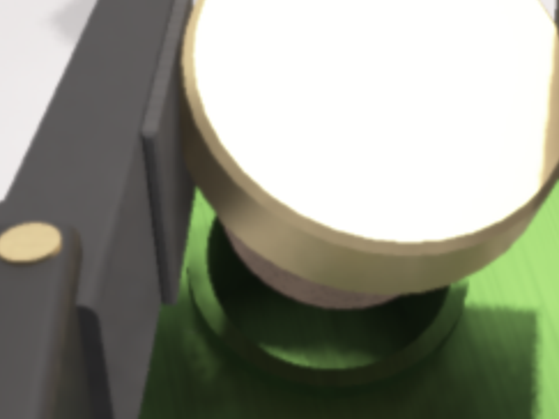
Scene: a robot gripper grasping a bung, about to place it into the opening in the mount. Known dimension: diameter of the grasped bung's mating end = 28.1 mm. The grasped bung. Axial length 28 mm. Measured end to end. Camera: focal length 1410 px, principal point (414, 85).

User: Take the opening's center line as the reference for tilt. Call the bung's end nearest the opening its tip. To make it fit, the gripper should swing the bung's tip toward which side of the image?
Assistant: Right

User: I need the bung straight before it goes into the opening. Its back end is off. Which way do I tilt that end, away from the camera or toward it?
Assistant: Away from the camera.

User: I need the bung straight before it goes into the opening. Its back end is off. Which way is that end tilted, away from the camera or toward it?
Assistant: Toward the camera.

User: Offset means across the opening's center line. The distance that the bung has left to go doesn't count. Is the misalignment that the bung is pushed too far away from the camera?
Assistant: Yes
